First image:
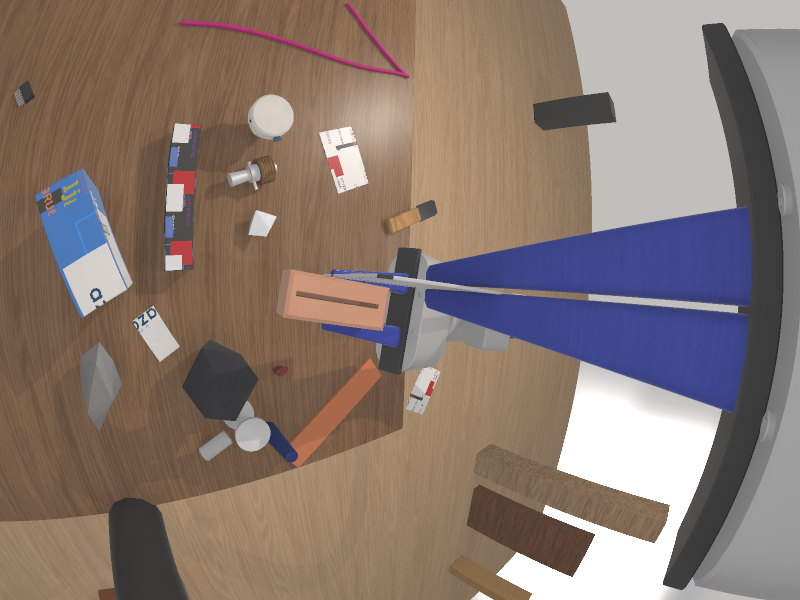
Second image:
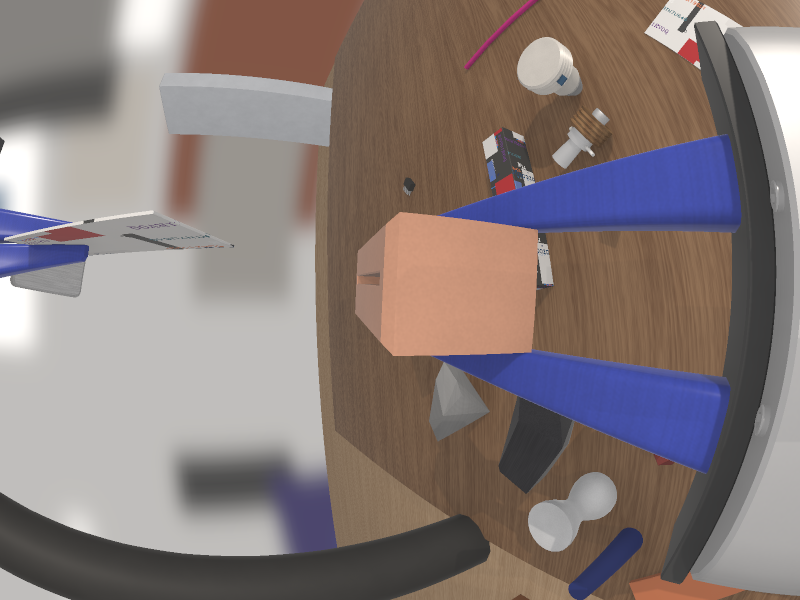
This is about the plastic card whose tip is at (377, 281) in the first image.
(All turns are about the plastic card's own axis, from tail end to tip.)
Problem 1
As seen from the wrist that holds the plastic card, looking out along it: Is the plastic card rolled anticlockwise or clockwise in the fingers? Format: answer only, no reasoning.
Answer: Clockwise
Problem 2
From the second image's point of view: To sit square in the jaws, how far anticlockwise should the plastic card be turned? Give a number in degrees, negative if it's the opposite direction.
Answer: -3.9
